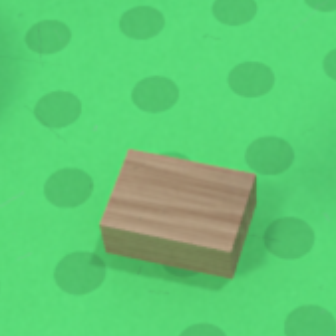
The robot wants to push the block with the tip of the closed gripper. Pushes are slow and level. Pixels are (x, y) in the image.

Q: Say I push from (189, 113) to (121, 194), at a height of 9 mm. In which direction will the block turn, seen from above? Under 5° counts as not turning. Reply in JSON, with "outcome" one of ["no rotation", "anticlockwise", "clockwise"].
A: {"outcome": "anticlockwise"}
